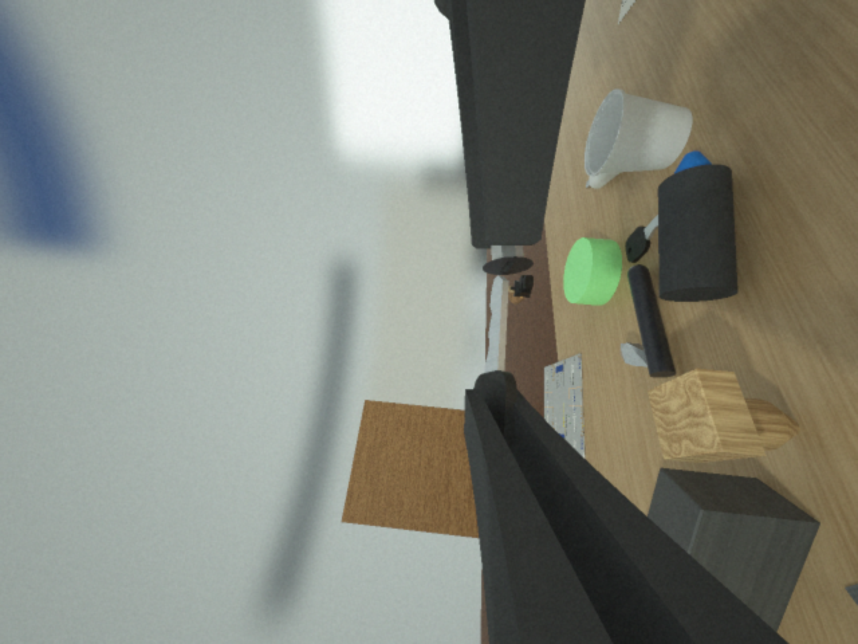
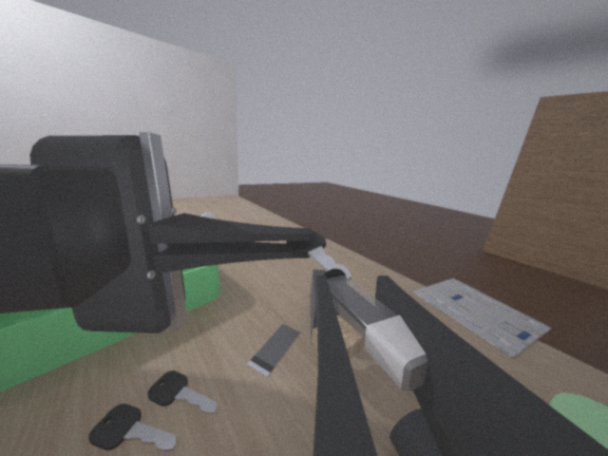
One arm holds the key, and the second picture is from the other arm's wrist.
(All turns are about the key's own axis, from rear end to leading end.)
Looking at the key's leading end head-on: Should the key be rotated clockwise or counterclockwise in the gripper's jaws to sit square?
clockwise
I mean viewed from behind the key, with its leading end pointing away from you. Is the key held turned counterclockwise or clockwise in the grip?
clockwise
